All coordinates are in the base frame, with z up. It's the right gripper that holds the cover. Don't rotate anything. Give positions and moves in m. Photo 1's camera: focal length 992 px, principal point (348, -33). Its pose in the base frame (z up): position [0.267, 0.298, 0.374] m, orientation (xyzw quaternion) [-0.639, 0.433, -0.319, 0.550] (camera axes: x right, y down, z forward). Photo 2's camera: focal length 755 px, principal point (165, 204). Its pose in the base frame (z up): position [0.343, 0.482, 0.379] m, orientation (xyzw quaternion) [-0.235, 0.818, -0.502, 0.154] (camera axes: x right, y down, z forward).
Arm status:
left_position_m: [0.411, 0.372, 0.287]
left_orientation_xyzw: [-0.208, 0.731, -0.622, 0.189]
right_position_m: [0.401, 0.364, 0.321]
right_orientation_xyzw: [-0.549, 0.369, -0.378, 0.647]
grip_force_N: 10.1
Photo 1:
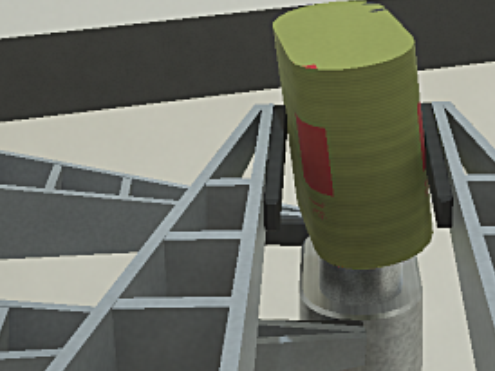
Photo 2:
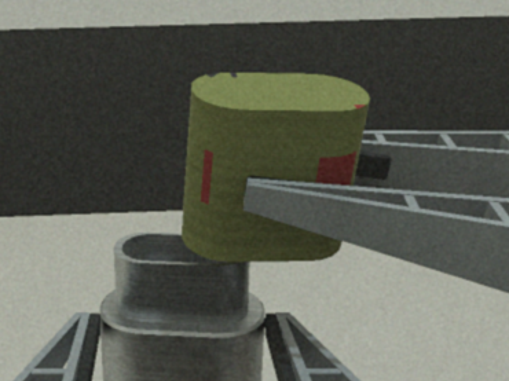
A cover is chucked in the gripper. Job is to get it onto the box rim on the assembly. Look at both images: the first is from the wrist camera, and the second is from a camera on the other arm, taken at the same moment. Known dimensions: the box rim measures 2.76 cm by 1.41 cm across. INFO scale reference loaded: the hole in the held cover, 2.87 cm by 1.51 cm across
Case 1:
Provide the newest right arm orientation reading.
[-0.549, 0.369, -0.378, 0.647]
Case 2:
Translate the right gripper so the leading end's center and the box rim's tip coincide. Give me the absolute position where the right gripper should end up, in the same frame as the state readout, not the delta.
[0.415, 0.371, 0.318]
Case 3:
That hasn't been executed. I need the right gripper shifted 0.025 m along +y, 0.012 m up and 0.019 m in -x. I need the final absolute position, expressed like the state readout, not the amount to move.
[0.382, 0.389, 0.333]
